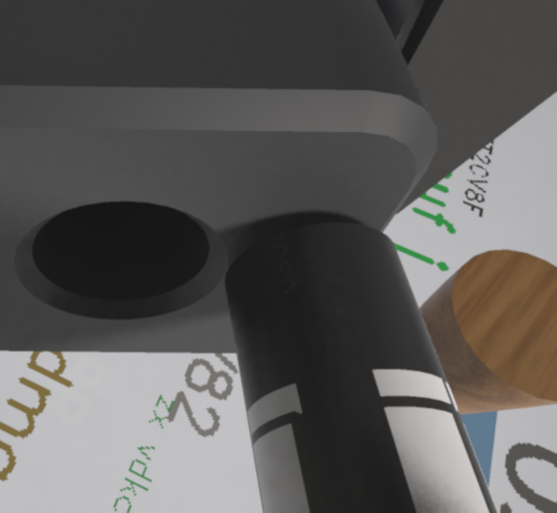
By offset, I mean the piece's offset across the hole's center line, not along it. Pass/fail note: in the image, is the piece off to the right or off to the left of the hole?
Off to the right

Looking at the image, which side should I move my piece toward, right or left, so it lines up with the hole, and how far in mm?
Left, 12 mm
